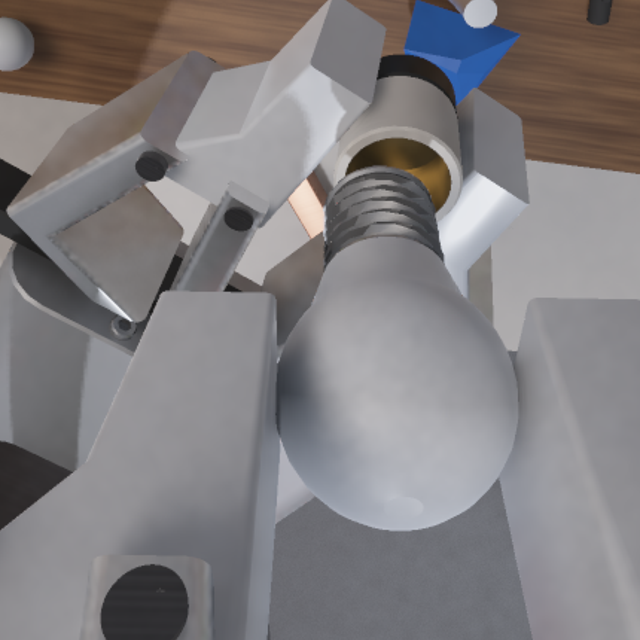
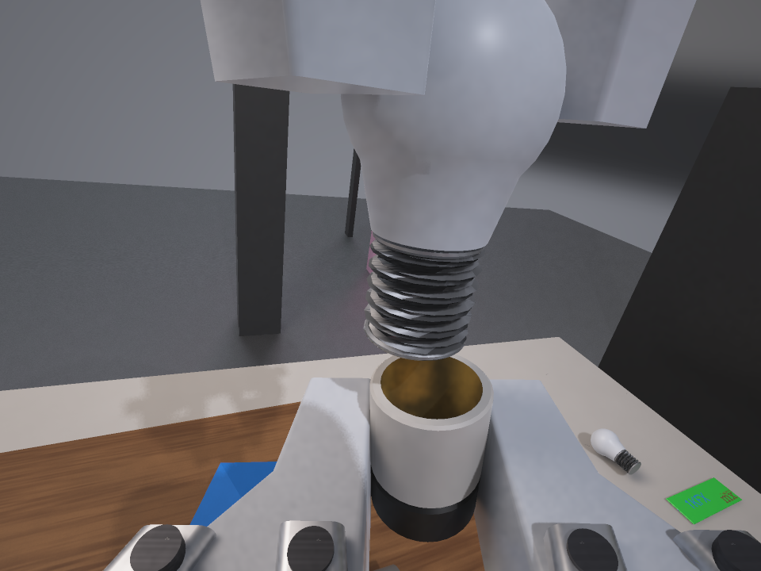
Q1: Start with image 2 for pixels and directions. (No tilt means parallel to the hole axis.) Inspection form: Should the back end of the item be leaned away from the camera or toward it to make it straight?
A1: The back end should be leaned 3.1° toward the camera.
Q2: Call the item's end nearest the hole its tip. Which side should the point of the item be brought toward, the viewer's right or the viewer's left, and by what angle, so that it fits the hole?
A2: The viewer's right, 4.6°
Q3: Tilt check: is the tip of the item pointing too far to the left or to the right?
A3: left
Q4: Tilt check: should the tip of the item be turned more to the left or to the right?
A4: right
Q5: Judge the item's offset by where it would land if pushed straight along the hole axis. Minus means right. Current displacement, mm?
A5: 2.7 mm
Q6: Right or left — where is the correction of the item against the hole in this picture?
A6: Right
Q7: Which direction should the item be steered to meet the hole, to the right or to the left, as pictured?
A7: It should be steered to the right.
